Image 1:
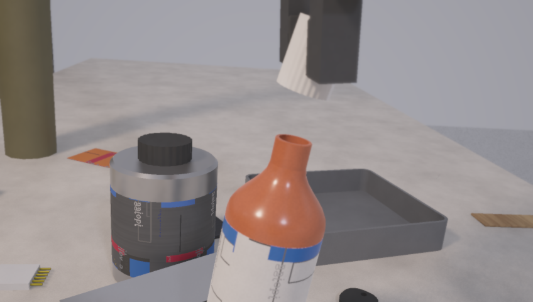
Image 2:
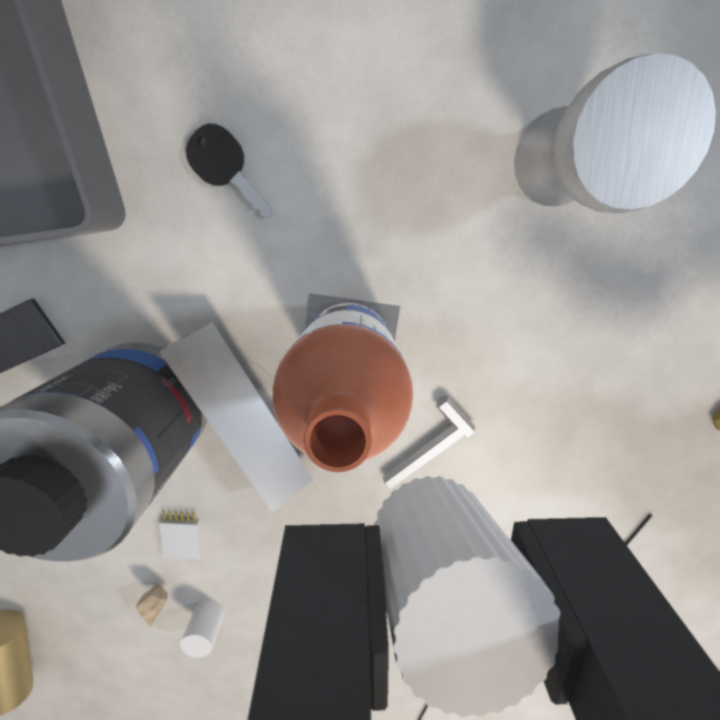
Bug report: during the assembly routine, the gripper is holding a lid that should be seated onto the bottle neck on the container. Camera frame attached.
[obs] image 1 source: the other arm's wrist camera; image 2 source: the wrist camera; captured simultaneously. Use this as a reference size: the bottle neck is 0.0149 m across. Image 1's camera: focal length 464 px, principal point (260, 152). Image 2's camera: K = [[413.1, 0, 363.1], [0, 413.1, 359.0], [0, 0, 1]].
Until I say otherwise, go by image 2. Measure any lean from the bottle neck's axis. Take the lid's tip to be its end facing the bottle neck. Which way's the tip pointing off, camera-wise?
Away from the camera.

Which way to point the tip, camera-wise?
Toward the camera.

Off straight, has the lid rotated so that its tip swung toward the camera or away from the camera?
Away from the camera

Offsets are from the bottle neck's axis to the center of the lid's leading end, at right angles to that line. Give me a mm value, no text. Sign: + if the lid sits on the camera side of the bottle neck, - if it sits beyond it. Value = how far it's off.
-8.3

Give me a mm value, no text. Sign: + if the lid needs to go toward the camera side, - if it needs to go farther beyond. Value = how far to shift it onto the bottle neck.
8.3

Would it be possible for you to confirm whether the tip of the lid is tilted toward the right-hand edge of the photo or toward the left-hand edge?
It is tilted toward the left-hand edge.

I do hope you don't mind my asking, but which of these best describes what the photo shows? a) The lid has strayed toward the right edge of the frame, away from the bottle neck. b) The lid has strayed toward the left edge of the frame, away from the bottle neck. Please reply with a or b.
a
